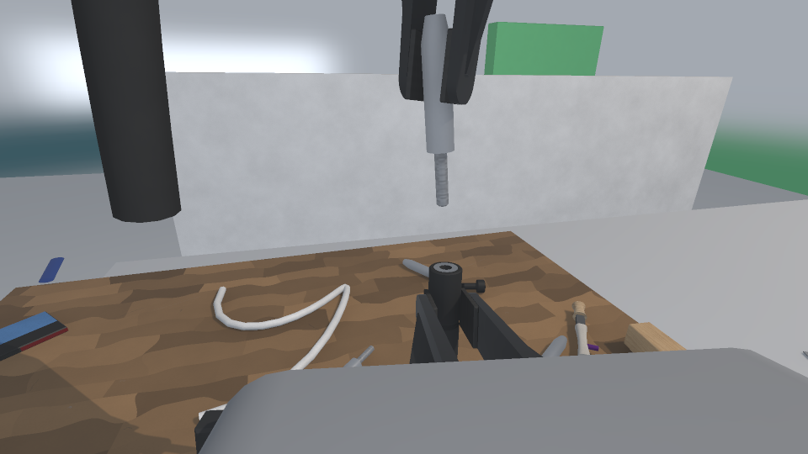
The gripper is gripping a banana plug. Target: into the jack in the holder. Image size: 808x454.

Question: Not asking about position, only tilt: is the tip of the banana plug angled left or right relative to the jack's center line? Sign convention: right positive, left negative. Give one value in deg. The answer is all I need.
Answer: +4

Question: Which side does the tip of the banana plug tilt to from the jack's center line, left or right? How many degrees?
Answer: Right, 4°

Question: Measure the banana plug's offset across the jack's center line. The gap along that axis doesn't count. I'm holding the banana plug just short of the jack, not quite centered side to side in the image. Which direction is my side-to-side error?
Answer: Leftward.

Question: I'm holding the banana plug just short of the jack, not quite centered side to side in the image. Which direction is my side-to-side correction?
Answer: Rightward.

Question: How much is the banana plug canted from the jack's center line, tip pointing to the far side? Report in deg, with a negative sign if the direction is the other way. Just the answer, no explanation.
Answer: +6

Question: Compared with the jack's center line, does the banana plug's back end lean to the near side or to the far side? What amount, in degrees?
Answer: Near side, 6°

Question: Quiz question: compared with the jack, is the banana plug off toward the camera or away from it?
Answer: Away from it

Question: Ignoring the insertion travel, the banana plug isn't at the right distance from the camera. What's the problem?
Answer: It's too far from the camera.
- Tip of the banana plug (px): (442, 205)
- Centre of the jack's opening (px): (445, 267)
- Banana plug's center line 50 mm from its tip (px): (435, 37)
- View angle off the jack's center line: 68°
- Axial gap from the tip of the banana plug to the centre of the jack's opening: 21 mm
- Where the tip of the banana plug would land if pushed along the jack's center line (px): (440, 265)
